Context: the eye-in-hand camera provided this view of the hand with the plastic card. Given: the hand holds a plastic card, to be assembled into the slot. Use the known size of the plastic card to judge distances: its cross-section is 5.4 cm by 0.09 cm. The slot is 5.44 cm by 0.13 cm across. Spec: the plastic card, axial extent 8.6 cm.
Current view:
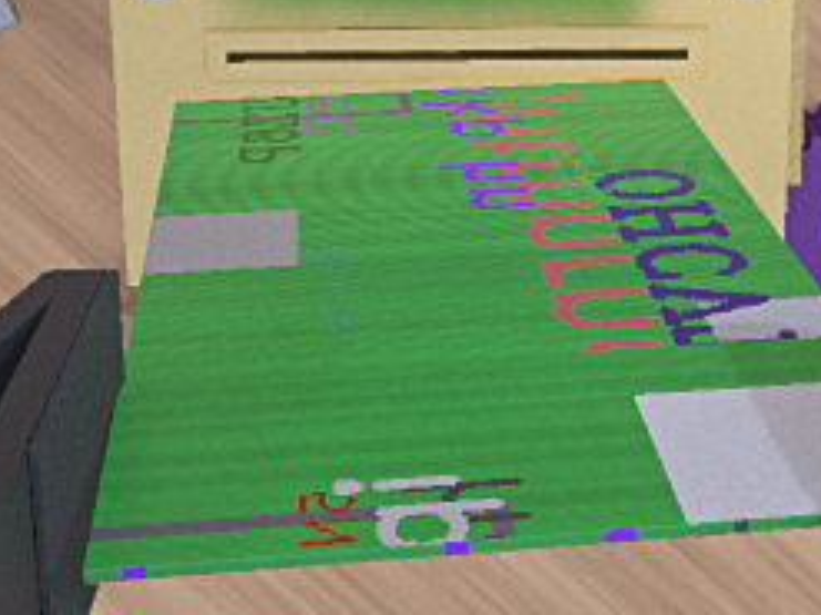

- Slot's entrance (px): (456, 56)
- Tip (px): (423, 93)
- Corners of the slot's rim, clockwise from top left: (234, 53), (679, 49), (678, 59), (234, 63)
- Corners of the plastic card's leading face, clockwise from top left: (188, 100), (651, 78), (651, 86), (189, 108)
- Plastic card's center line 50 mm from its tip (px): (474, 286)
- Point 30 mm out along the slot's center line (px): (453, 166)
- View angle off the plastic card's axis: 19°
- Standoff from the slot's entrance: 11.9 mm
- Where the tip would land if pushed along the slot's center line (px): (426, 54)
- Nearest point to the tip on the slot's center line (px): (455, 96)

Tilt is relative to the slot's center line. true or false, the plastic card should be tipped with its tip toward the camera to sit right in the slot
true

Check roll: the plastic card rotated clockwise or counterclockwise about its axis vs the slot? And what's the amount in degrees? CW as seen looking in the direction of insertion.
0°

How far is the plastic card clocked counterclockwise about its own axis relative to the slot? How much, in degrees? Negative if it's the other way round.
0

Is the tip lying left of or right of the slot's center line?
Left

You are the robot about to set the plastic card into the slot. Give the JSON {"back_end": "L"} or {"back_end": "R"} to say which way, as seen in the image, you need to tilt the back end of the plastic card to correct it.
{"back_end": "L"}

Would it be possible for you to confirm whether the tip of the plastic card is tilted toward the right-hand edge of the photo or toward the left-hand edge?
It is tilted toward the left-hand edge.
